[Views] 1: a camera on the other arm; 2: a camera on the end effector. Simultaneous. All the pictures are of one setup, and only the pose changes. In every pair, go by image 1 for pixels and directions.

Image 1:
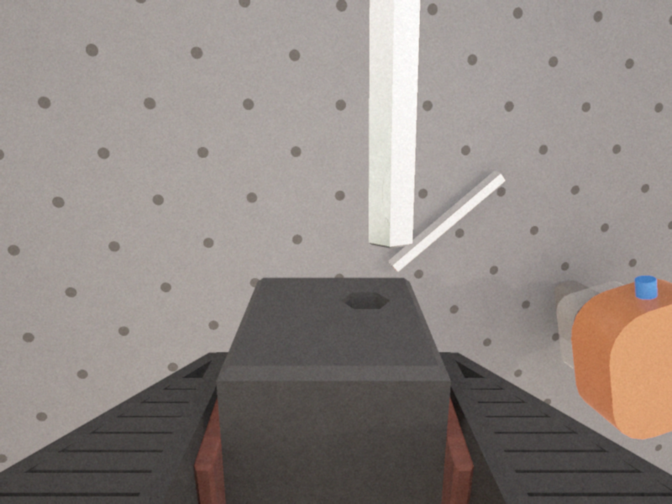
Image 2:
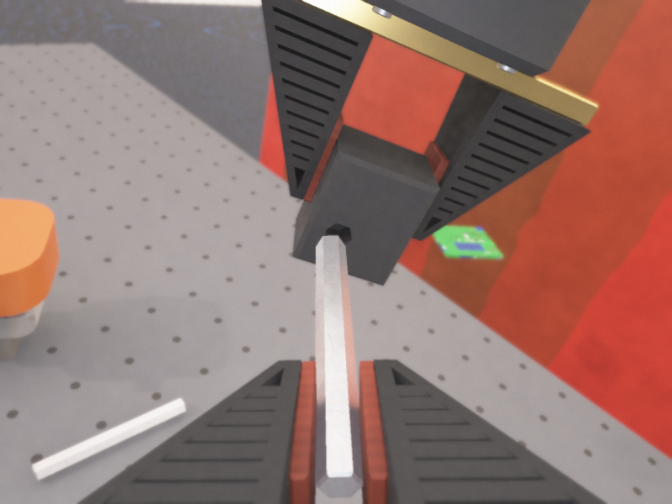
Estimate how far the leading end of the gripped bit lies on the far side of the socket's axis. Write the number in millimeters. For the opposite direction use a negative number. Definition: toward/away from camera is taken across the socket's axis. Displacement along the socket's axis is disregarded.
-3
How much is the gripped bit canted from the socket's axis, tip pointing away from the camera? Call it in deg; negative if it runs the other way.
0.0
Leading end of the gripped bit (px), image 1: (390, 242)
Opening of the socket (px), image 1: (365, 300)
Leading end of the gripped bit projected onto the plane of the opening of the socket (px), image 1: (388, 307)
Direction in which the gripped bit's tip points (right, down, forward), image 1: [0.02, 0.96, 0.29]
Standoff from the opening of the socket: 11 mm

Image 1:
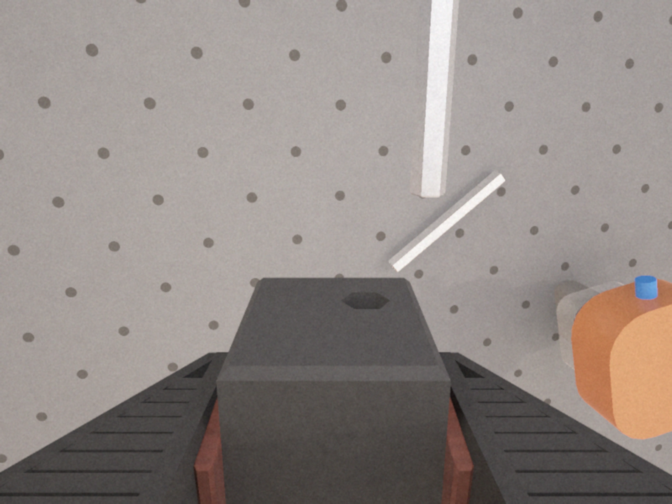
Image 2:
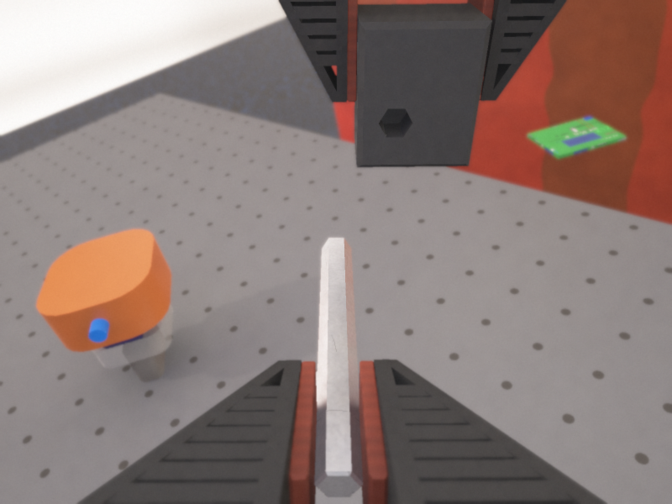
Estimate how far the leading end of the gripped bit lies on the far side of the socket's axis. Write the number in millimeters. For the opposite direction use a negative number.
30
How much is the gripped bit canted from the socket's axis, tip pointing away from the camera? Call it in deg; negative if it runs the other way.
1.6
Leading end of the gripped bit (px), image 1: (427, 194)
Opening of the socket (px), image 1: (365, 300)
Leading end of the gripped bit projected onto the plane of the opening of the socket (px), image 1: (424, 251)
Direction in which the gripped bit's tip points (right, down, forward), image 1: [0.00, 0.95, 0.32]
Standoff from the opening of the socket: 13 mm
